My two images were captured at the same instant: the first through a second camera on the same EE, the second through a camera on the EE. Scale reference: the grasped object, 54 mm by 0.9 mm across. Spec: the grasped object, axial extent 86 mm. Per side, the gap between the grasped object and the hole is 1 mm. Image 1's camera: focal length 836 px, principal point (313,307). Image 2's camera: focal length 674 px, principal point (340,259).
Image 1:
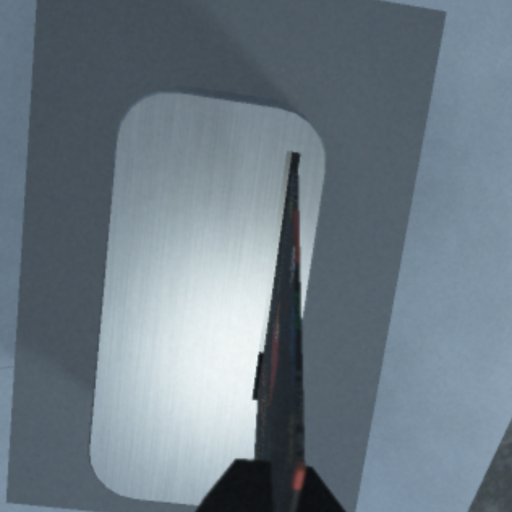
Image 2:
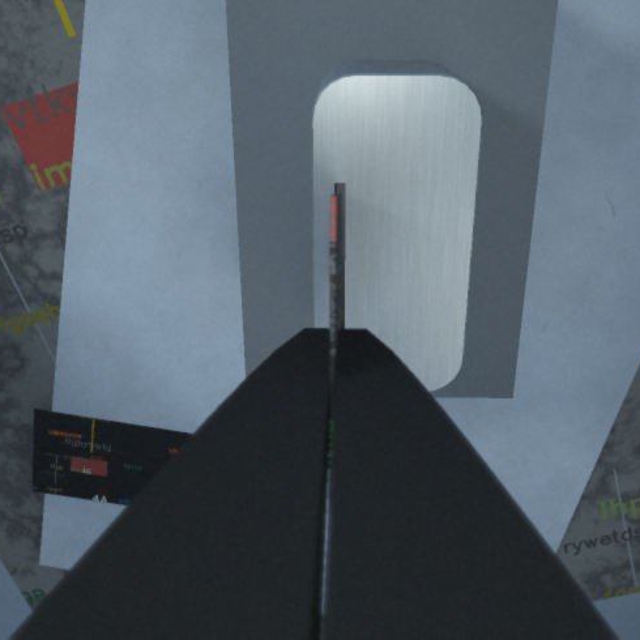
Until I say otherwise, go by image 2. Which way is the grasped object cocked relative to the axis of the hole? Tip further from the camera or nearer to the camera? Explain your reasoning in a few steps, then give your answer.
If it were straight, the grasped object would be seen about 24° from end-on
It's seen about 9° from end-on
Its tail end leans 24 - 9 = 15° nearer to the camera, so its tip points further from the camera
Answer: further

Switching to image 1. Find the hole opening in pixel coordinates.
(275,281)

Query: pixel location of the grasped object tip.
(276,286)

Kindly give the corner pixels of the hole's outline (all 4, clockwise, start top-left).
(286,150), (300,153), (264,401), (251,399)

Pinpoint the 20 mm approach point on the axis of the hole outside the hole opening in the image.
(277,306)

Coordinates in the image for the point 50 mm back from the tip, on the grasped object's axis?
(271,442)

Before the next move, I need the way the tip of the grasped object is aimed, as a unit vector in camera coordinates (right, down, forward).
[-0.02, -0.51, 0.86]

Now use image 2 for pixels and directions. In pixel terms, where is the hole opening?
(339,279)

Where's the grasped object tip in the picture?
(339,292)

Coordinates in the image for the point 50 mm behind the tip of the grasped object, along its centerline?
(336,331)

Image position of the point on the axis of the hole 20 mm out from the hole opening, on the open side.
(338,310)

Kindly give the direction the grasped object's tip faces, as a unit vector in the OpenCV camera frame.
[0.01, -0.10, 0.99]

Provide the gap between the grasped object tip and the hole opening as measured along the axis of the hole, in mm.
7.2 mm

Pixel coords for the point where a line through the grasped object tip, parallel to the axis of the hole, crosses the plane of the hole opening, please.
(339,281)

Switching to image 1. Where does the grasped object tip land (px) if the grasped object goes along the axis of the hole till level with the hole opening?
(275,278)
